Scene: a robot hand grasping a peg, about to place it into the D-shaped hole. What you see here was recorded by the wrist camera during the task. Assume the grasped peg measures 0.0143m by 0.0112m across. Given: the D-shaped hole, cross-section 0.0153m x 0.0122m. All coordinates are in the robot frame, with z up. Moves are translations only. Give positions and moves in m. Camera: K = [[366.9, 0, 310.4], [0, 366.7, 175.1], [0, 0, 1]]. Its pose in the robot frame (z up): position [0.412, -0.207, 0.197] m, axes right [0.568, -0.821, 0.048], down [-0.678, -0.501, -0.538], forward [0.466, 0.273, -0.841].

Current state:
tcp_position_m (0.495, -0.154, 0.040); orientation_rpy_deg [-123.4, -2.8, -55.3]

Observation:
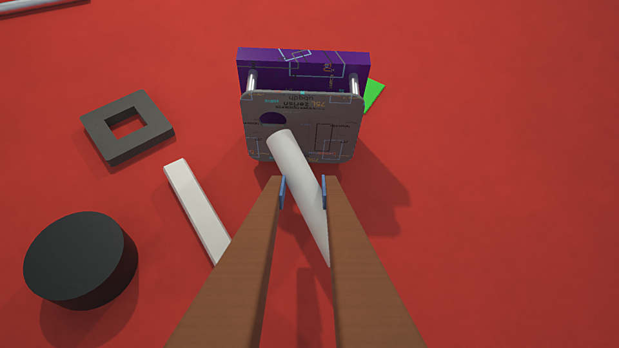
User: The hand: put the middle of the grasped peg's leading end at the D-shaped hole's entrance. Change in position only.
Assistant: (0.009, 0.011, -0.003)
